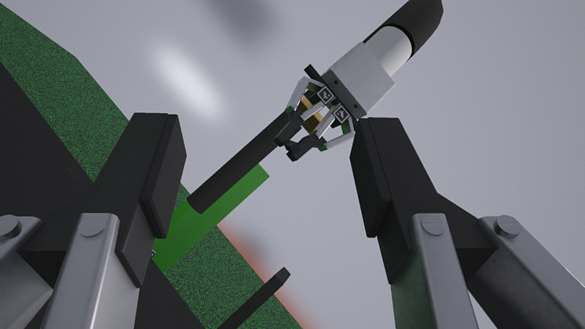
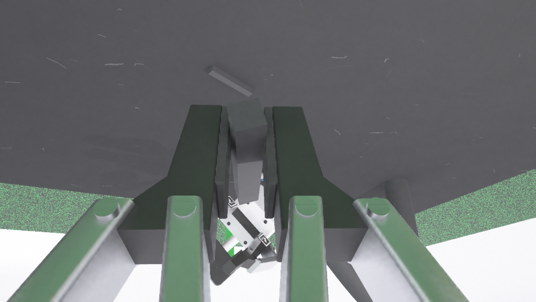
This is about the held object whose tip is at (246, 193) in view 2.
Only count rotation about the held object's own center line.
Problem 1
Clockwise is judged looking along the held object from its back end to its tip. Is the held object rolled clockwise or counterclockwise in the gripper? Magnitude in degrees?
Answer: 16° counterclockwise
